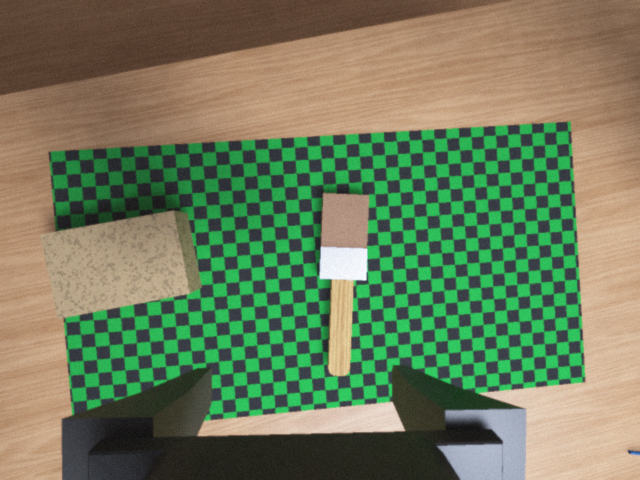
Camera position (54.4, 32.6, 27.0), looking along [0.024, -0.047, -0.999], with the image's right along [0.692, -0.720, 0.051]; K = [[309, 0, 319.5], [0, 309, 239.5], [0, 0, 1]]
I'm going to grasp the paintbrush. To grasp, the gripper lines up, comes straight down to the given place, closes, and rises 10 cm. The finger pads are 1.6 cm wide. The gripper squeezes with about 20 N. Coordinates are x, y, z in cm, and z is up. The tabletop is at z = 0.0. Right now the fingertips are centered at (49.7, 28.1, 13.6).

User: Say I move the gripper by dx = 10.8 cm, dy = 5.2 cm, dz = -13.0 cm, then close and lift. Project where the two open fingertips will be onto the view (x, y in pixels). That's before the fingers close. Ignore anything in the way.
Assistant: (301, 176) and (391, 178)

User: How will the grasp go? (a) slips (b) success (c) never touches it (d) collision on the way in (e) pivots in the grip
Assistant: c
